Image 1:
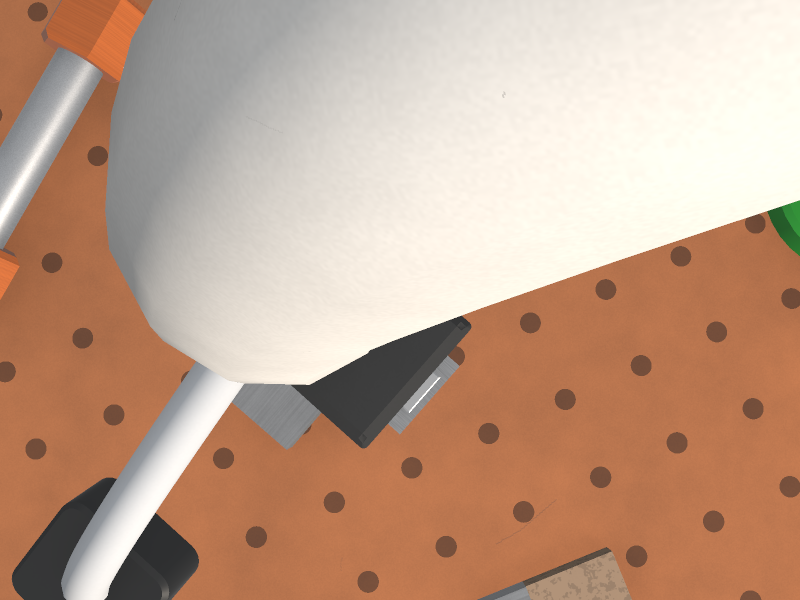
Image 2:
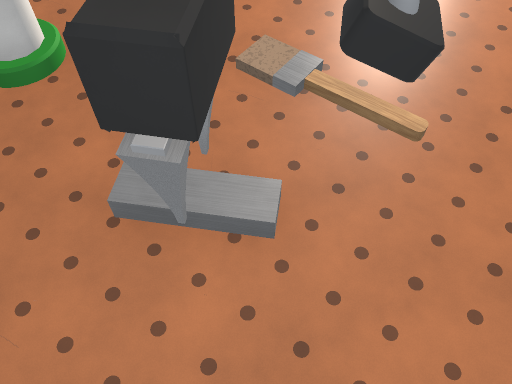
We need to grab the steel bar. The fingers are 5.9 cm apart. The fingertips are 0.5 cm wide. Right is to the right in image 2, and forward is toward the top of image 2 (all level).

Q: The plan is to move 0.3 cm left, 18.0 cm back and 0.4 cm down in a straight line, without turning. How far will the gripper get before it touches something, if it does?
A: About 13.3 cm
